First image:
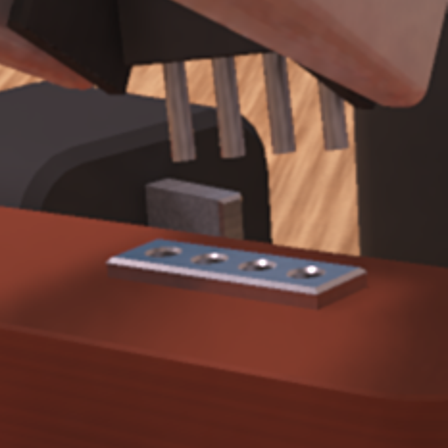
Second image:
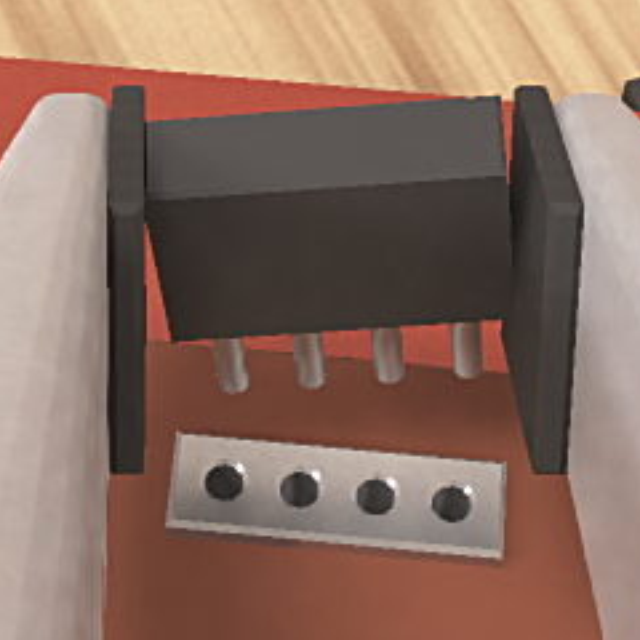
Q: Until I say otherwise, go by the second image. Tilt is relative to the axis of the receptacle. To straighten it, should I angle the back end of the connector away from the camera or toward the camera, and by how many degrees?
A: Toward the camera, 5 degrees
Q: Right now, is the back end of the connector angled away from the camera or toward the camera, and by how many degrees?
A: Away from the camera, 5 degrees
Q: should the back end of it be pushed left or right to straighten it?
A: right
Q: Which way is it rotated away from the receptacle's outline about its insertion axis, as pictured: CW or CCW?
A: CCW
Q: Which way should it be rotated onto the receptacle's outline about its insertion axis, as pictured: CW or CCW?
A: CW
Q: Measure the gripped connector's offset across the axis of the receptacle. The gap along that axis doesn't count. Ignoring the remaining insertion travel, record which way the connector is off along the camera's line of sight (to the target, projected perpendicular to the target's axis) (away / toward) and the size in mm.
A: Away, 4.3 mm
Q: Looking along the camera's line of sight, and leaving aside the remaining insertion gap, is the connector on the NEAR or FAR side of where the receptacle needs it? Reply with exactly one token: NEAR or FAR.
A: FAR
